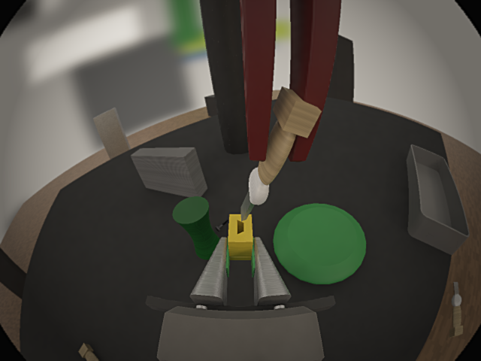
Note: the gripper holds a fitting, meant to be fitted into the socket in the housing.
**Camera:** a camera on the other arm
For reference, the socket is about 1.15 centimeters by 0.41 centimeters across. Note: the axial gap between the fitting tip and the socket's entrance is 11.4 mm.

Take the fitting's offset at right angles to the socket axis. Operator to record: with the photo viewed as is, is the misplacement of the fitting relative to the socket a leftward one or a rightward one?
Rightward
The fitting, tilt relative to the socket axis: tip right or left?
left
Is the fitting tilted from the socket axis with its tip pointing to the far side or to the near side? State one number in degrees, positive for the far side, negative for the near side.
8
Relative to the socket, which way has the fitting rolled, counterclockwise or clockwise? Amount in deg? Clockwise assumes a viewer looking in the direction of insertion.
counterclockwise, 3 degrees
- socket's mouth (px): [240, 226]
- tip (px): [243, 215]
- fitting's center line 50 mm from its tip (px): [280, 140]
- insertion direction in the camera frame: [0.00, 0.81, 0.59]
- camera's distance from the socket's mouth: 10.8 cm
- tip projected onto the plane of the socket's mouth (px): [243, 227]
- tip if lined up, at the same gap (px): [240, 214]
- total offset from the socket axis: 1.7 mm
